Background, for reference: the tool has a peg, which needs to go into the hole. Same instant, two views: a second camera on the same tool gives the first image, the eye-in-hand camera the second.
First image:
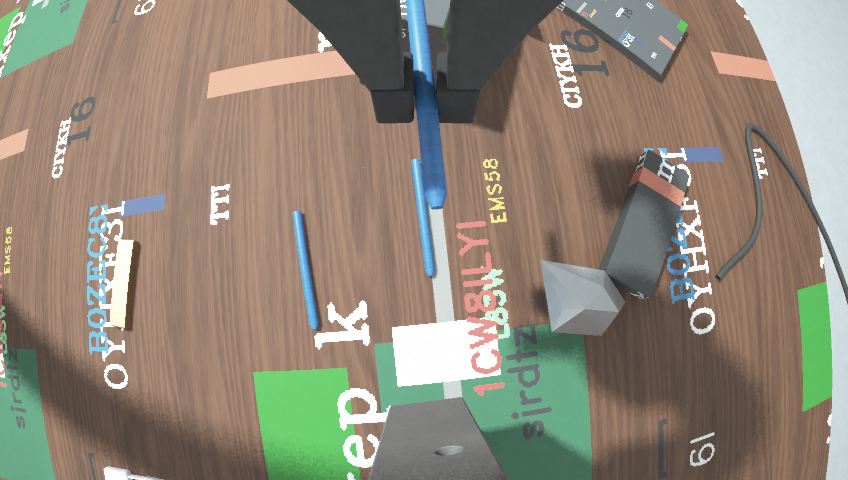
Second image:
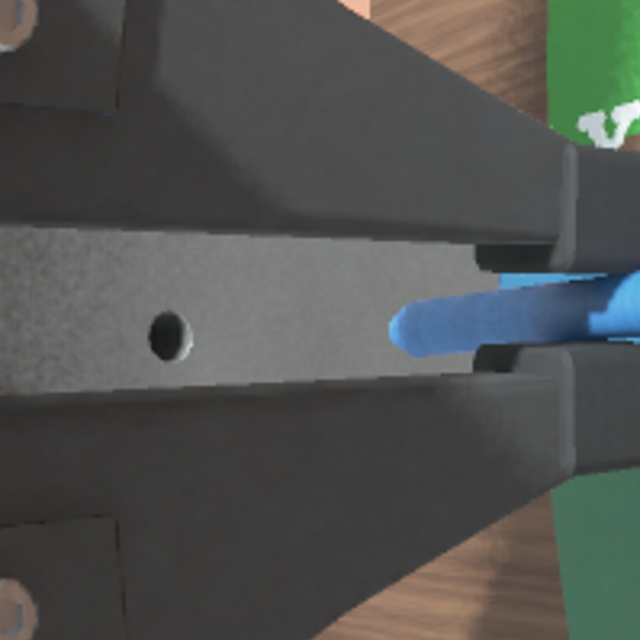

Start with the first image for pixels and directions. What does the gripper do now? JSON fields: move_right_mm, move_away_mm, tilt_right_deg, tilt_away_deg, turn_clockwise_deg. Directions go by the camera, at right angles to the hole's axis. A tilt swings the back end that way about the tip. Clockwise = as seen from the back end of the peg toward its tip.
{"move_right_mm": -4.4, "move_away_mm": -3.2, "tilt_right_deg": -2, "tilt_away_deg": -1, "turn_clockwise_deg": 0}
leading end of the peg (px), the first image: (437, 207)
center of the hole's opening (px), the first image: (448, 450)
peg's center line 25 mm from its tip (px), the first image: (427, 111)
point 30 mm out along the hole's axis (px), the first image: (431, 316)
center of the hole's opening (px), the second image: (170, 337)
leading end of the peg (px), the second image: (400, 331)
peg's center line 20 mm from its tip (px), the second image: (520, 317)
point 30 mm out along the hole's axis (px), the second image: (267, 311)
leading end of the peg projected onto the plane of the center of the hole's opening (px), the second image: (192, 373)
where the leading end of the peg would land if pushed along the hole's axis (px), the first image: (468, 443)
